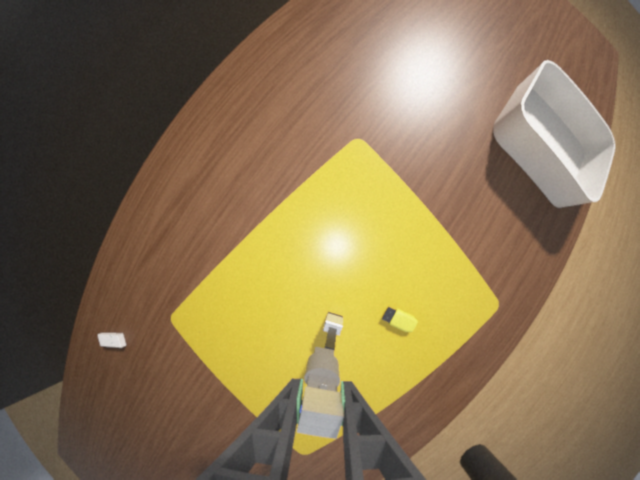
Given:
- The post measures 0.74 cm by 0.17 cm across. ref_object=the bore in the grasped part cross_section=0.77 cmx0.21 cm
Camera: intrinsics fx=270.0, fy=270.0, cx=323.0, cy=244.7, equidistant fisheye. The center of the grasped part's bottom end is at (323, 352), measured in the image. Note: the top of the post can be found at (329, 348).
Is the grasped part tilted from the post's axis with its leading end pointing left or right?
Left
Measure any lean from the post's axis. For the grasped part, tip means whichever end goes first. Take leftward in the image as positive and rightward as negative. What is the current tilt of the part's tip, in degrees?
3°
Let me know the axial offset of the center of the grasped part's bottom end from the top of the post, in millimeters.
10 mm
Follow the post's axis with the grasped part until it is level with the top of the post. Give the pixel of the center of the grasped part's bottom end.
(324, 347)
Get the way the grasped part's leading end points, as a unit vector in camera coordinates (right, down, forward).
[0.02, -0.03, 1.00]
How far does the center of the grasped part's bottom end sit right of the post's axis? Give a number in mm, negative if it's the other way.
-4
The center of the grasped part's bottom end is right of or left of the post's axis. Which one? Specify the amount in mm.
Left, 4 mm
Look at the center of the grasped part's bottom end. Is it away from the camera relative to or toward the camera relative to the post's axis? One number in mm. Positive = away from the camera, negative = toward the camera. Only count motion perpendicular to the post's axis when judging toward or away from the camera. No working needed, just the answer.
-1
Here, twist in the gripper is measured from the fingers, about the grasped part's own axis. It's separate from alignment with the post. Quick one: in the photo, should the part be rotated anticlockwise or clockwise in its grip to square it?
It should be rotated anticlockwise in its grip.
